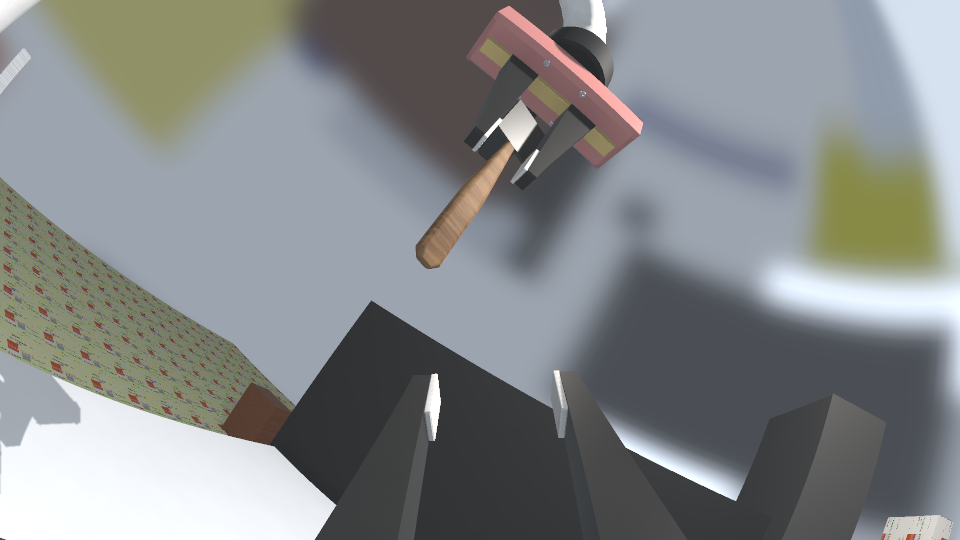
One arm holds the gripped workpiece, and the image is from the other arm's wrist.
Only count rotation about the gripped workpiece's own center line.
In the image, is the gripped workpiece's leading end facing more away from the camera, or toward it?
toward
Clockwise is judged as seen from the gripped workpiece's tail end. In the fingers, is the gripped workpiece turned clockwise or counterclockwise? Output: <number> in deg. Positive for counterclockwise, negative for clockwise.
18
